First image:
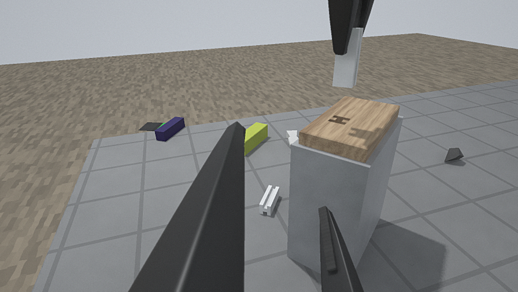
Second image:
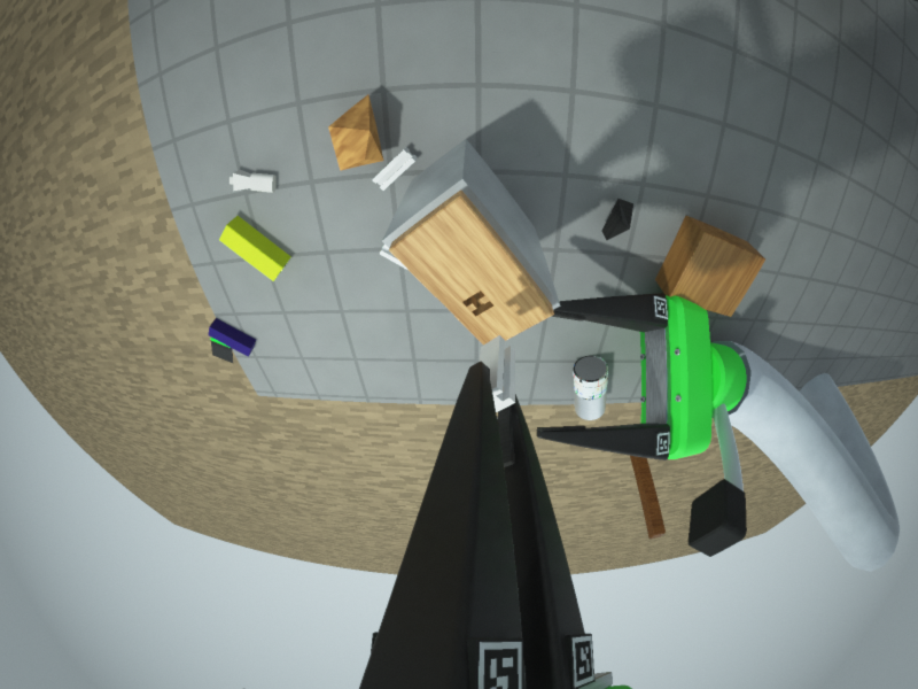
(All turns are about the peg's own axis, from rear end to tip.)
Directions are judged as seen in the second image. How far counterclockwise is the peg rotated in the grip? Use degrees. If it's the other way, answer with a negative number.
6
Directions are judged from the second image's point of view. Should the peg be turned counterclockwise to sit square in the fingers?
No
